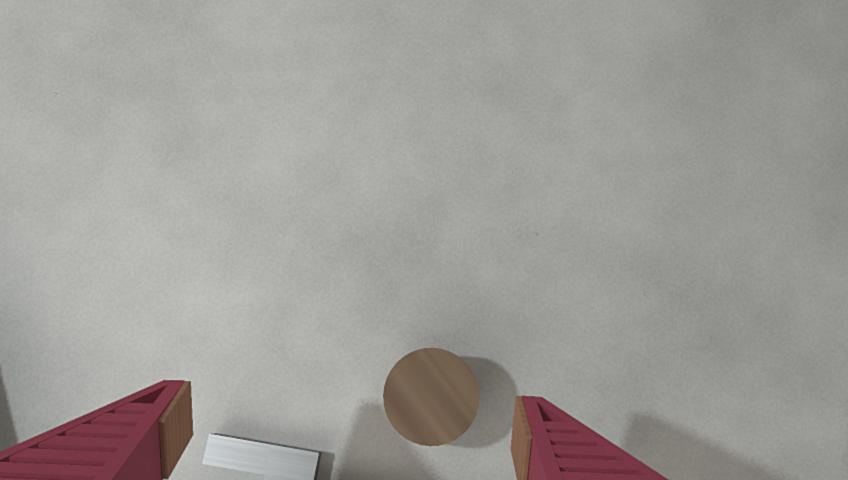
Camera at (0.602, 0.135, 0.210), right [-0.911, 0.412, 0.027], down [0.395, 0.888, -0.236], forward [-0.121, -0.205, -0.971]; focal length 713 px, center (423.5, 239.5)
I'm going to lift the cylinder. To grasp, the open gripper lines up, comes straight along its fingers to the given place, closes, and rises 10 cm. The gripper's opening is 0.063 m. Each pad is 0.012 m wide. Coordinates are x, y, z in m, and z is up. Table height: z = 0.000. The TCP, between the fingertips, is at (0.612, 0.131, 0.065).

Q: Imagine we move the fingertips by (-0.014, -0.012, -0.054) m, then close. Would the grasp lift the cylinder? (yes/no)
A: yes

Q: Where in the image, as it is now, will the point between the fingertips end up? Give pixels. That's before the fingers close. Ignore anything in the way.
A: (395, 354)

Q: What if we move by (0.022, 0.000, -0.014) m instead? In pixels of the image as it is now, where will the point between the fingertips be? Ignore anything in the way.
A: (260, 459)

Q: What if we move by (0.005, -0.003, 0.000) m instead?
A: (322, 413)

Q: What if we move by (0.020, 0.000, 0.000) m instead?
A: (256, 459)

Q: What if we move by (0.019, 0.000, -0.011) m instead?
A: (272, 453)

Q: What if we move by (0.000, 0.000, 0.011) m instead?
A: (348, 415)

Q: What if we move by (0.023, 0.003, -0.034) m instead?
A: (280, 466)

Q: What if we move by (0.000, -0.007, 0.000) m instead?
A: (338, 380)
